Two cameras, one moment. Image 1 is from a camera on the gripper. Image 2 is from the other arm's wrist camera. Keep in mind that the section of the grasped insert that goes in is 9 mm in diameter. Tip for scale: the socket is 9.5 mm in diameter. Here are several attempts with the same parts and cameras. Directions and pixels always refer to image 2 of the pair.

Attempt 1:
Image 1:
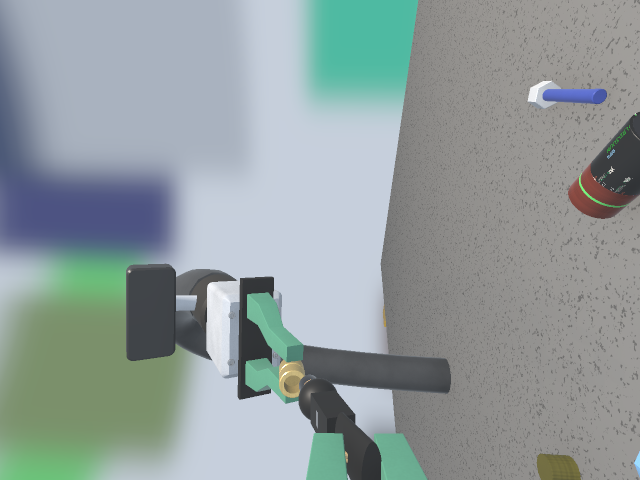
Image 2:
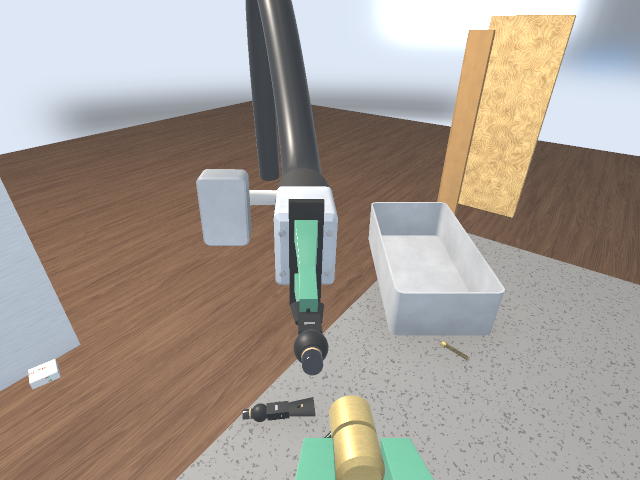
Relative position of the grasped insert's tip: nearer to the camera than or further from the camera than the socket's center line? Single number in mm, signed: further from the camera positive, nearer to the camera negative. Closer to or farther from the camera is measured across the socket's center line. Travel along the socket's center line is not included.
4.1

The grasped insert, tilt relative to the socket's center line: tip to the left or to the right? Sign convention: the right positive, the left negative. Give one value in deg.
1

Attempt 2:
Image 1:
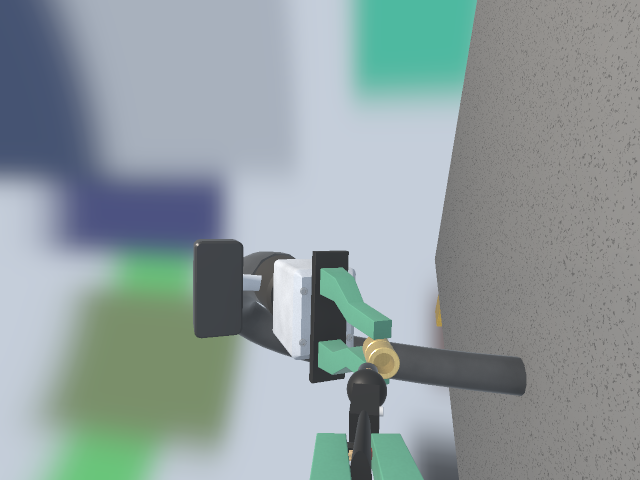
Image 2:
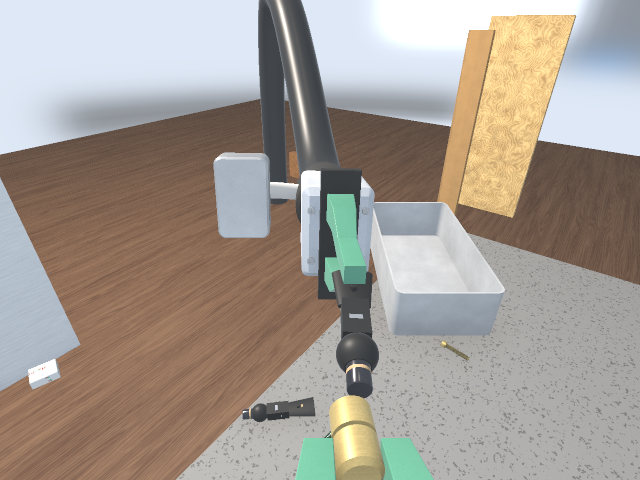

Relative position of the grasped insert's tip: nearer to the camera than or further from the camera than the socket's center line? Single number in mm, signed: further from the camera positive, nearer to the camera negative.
-6.5

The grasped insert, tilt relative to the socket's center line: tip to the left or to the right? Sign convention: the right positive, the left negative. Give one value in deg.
-7
